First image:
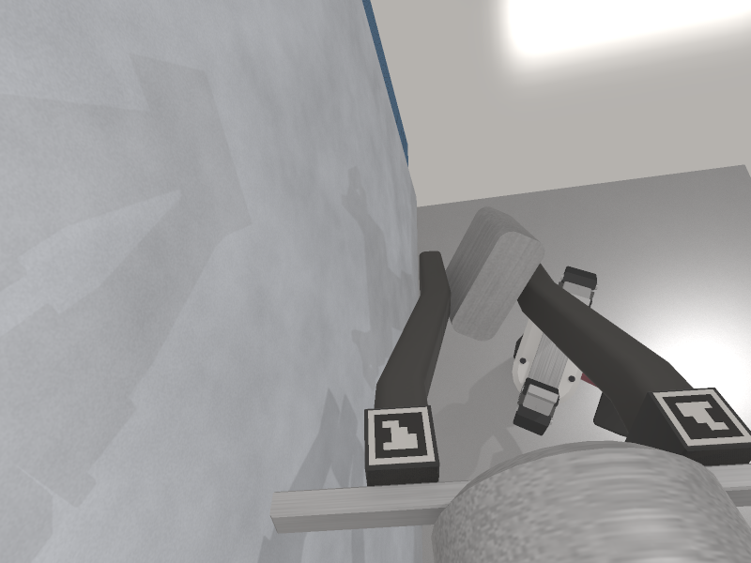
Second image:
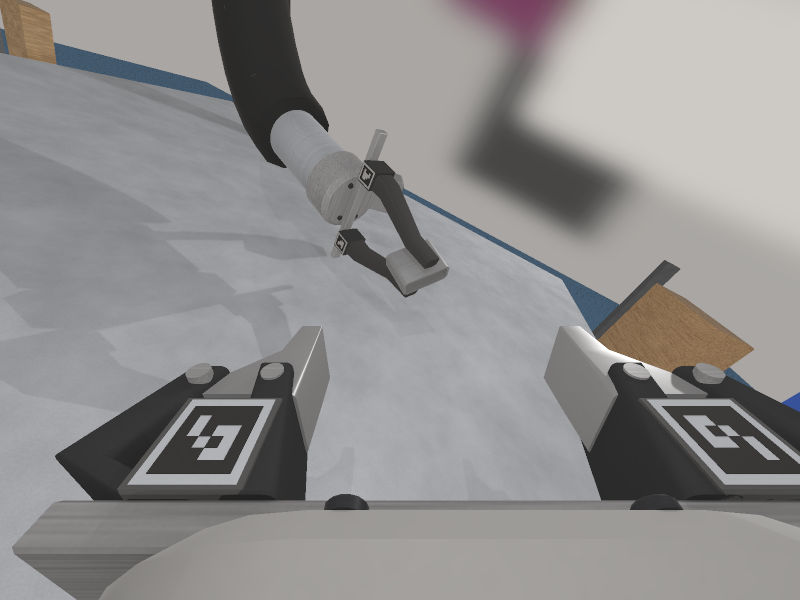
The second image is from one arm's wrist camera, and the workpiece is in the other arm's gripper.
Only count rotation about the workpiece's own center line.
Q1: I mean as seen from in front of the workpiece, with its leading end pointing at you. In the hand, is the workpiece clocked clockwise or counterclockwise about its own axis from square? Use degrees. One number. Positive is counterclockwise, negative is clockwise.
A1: 27
